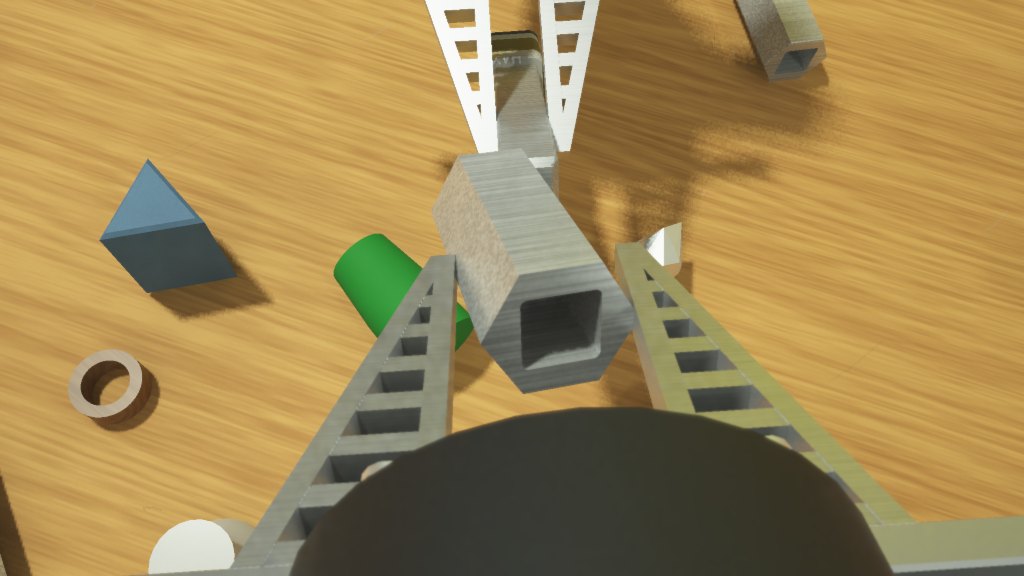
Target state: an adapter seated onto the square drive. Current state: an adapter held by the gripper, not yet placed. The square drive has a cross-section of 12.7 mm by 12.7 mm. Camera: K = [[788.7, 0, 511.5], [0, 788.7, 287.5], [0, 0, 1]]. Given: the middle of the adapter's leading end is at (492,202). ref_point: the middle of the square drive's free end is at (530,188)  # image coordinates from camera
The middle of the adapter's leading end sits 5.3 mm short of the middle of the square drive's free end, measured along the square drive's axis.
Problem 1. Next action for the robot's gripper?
Tilt the adapter's tail end 11.9° left, pivoting on its leading end. Move the adapter 8.2 mm right. Then slide it straight on.
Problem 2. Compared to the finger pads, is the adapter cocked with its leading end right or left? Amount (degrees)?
Left, 11.9°
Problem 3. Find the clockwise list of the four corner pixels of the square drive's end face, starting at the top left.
(504,167), (553,164), (555,209), (506,212)
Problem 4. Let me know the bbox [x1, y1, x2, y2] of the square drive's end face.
[504, 164, 555, 212]
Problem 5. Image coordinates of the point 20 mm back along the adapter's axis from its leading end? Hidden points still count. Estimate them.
(515,245)
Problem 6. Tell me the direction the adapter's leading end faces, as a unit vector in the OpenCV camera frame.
[-0.24, -0.50, 0.83]
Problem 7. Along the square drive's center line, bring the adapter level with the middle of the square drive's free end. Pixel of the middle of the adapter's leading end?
(491,191)
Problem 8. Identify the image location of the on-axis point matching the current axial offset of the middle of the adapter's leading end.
(531,199)
